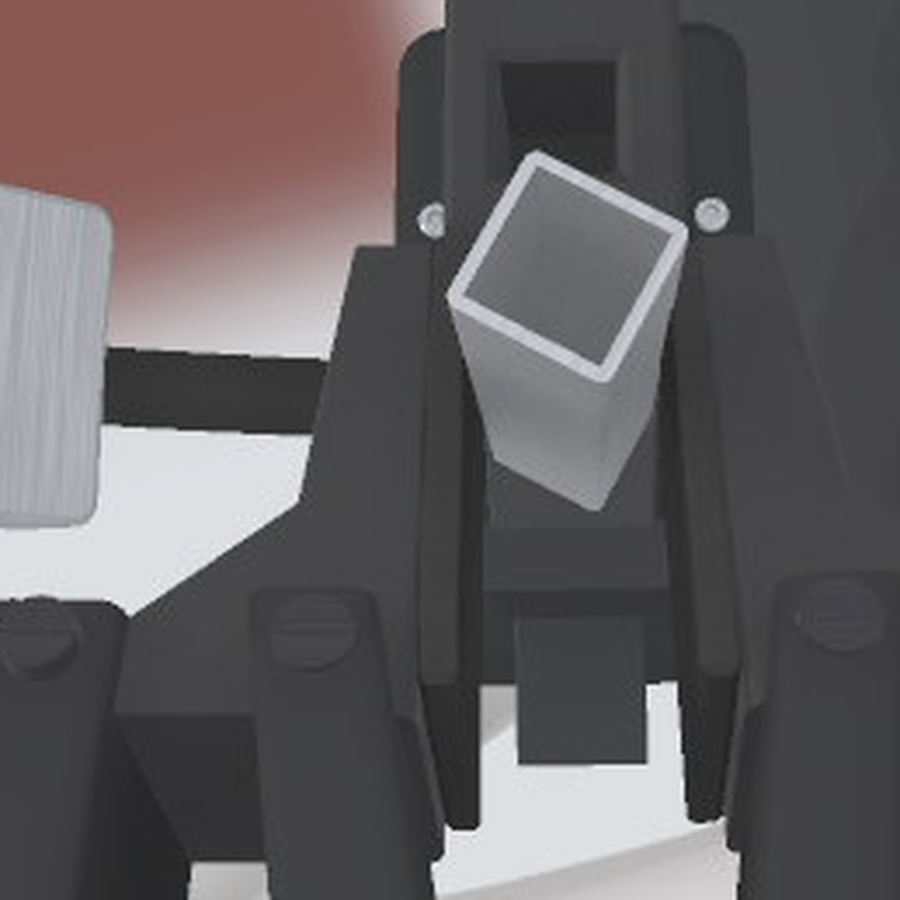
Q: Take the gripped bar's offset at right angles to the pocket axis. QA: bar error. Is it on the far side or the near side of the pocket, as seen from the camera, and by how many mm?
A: Near side, 28.4 mm
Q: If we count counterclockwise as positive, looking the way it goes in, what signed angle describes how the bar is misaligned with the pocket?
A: -29°
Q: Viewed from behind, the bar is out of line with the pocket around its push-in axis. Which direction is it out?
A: Clockwise
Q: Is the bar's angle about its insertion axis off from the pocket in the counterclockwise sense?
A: No.
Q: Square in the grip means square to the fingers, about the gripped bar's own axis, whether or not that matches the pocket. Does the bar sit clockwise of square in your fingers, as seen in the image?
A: Yes
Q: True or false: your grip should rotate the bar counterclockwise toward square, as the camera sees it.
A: True
